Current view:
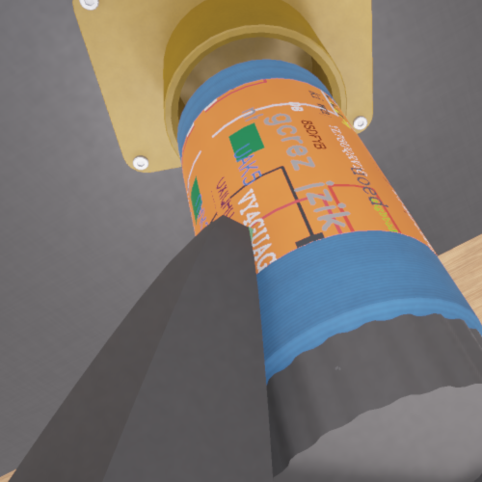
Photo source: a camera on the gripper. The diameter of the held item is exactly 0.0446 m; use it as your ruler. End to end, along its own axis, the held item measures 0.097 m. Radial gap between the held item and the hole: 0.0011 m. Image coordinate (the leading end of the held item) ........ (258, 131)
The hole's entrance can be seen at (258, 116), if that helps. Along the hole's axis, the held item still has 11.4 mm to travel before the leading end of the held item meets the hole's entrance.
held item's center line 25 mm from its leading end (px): (280, 184)
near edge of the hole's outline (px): (236, 43)
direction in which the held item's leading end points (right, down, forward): [-0.29, -0.62, 0.73]
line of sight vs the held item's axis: 34°
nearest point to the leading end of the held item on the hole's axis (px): (264, 135)
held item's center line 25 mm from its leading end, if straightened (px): (272, 180)
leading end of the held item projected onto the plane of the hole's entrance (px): (252, 112)
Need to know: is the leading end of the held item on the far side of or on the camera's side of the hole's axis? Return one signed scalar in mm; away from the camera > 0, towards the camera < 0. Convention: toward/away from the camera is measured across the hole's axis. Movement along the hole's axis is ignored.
-1.8
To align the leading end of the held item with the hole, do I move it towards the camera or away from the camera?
away
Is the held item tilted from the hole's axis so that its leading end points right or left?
left
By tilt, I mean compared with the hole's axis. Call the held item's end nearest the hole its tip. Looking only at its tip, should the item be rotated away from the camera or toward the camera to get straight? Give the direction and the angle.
Away from the camera, 4°
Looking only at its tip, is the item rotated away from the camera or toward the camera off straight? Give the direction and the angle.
Toward the camera, 4°
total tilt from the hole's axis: 5°
